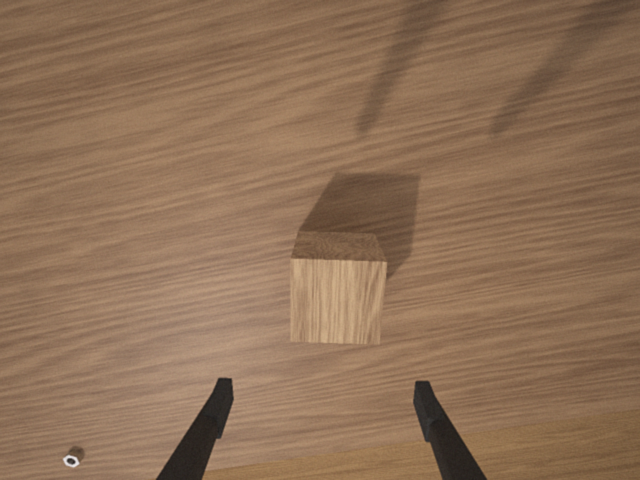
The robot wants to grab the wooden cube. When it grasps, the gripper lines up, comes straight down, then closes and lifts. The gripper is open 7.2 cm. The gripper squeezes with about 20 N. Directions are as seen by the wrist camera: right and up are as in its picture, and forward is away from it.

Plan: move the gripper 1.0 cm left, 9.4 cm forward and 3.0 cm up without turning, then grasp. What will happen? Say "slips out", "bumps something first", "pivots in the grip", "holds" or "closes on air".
bumps something first

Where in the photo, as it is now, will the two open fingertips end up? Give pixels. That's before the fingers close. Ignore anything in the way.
(253, 283) and (361, 284)

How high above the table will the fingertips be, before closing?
2.7 cm

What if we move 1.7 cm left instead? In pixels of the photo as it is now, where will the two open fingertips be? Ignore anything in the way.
(191, 388) and (371, 391)
